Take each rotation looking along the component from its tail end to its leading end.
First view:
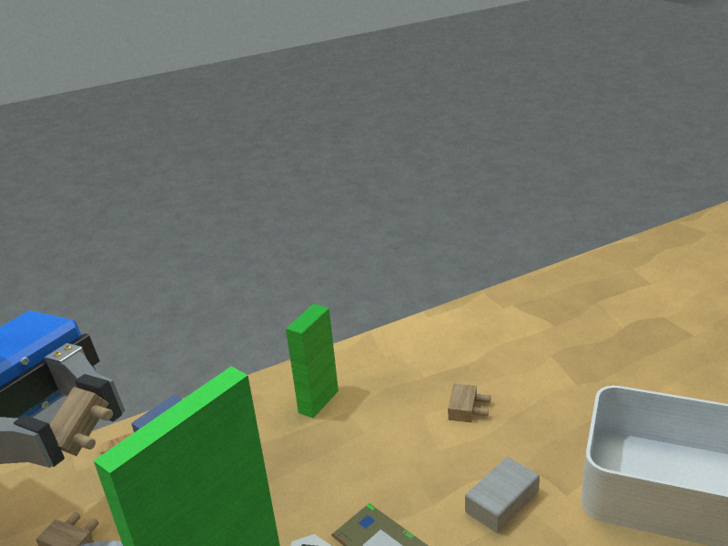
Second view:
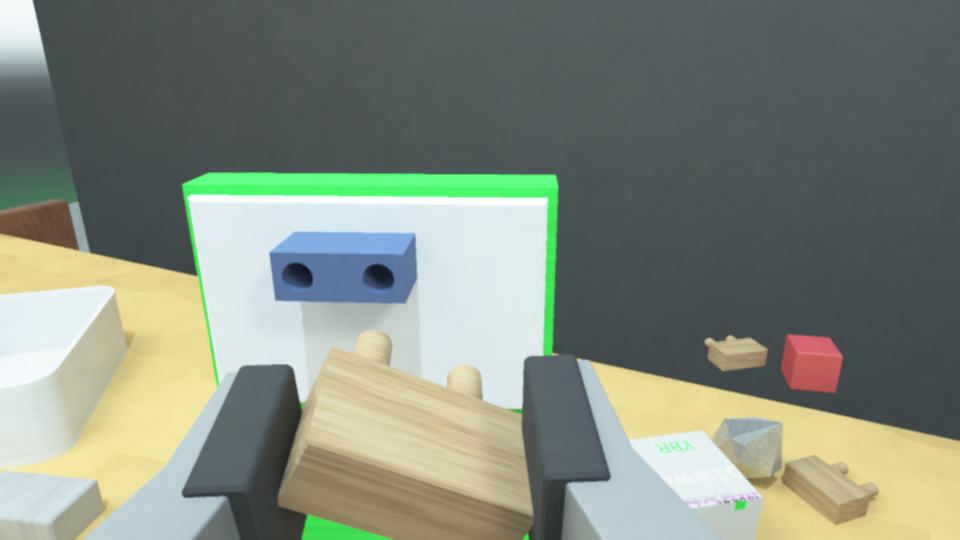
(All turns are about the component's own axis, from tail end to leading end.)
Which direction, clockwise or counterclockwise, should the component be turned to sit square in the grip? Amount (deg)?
counterclockwise, 28°

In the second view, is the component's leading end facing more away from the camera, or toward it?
away

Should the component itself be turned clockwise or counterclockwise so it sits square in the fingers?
counterclockwise
